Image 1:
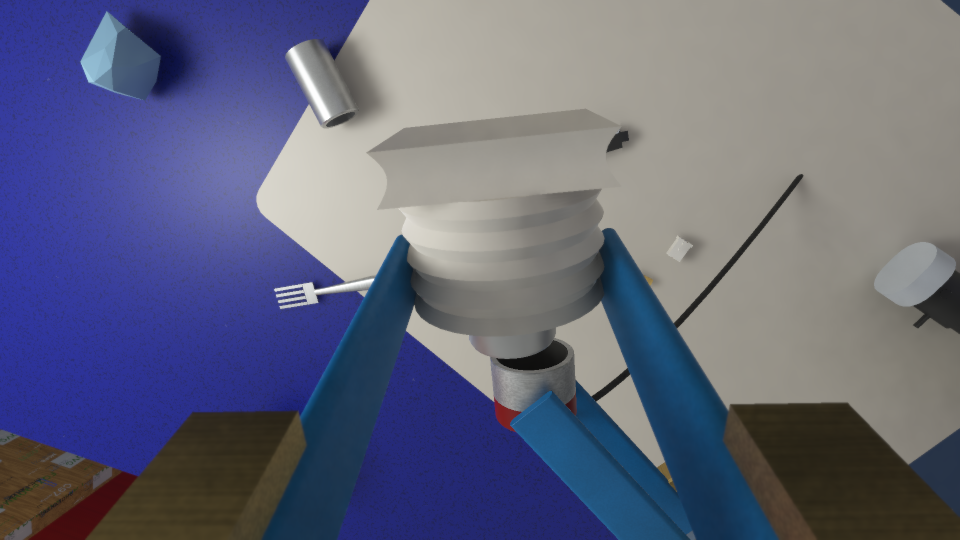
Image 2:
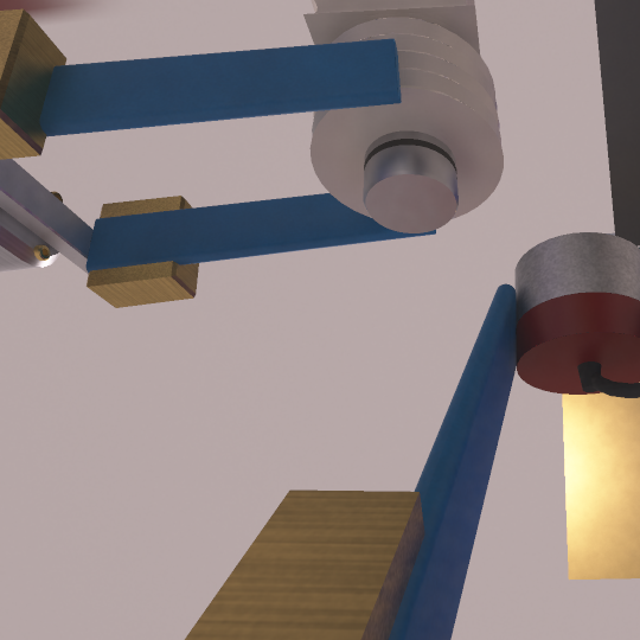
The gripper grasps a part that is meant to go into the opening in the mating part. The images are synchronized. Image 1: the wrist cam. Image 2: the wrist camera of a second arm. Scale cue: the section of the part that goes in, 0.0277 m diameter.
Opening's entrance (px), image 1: (531, 352)
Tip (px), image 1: (512, 336)
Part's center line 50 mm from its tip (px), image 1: (498, 181)
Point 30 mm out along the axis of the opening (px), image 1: (526, 286)
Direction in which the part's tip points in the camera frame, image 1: [0.10, 0.92, 0.37]
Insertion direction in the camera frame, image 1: [0.09, 0.95, 0.29]
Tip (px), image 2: (412, 205)
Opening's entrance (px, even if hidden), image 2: (581, 272)
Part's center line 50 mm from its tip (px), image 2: (409, 92)
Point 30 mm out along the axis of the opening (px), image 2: (574, 187)
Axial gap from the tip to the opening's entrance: 30.2 mm
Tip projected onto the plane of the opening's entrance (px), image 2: (404, 291)
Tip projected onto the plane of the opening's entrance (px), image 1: (519, 418)

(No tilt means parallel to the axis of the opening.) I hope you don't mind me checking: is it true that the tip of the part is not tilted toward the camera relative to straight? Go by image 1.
Yes

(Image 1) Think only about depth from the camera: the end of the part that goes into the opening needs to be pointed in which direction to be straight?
Toward the camera

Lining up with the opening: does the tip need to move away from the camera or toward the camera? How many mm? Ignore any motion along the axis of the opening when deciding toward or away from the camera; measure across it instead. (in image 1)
Away, 48.3 mm

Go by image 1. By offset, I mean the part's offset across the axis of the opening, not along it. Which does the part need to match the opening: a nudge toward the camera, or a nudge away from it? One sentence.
It needs a nudge away from the camera.

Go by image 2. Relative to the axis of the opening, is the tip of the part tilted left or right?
Right

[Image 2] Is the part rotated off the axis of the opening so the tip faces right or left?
Right

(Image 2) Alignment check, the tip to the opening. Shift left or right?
Right
